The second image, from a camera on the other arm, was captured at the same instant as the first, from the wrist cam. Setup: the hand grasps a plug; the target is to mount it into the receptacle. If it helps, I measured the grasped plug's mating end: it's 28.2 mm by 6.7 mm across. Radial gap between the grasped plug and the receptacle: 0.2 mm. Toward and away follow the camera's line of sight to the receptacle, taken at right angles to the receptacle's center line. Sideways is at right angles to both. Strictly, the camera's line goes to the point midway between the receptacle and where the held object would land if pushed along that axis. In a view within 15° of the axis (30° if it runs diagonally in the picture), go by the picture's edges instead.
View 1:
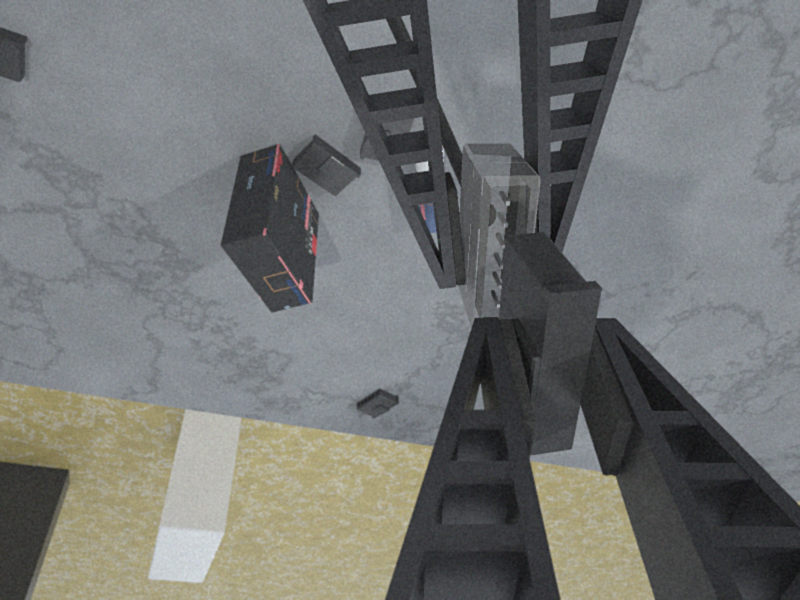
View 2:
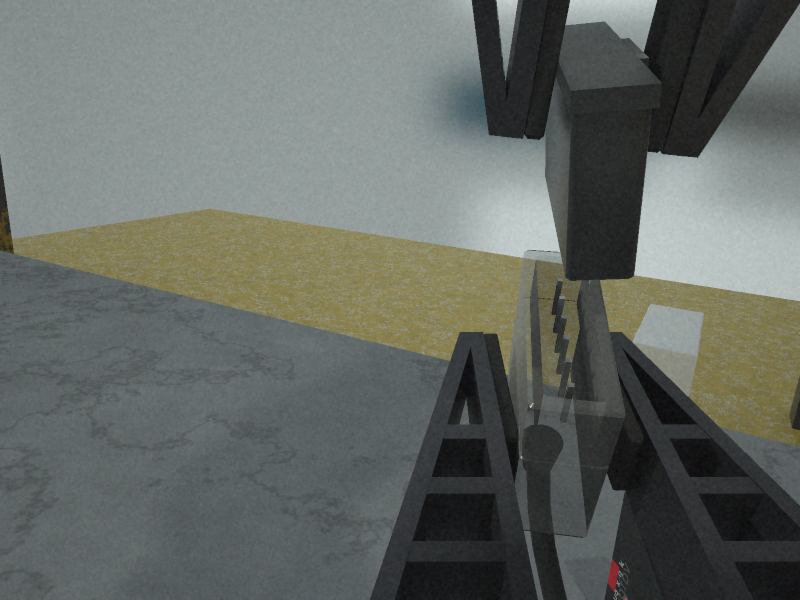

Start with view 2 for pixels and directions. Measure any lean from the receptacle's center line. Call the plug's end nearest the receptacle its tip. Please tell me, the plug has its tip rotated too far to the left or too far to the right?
Too far to the right.
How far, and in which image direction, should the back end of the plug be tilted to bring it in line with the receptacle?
7° to the right
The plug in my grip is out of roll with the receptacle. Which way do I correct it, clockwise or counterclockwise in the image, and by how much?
Clockwise, by 2°.
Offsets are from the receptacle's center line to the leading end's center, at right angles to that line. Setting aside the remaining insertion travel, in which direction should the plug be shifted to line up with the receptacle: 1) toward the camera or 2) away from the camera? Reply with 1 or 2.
1
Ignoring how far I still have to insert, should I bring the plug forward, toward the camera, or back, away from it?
I should bring it forward.
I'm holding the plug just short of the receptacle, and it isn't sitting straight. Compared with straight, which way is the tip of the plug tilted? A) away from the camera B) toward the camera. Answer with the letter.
B
